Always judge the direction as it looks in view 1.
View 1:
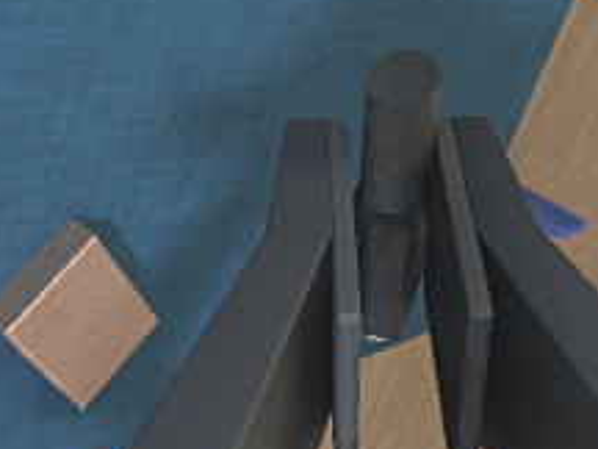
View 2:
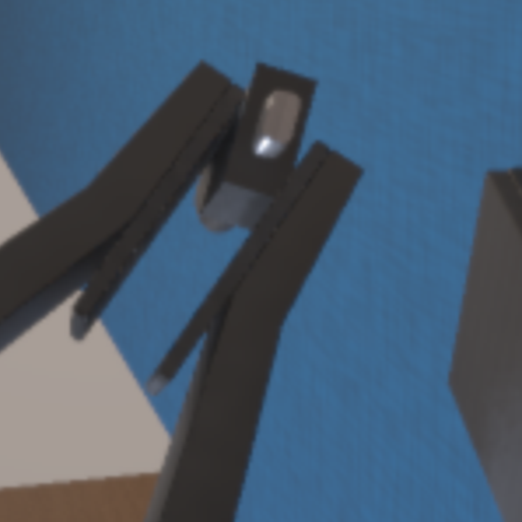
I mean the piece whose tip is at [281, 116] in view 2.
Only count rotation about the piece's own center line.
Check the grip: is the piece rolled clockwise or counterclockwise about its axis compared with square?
Clockwise
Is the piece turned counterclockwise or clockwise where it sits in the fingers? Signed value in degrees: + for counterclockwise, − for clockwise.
-19
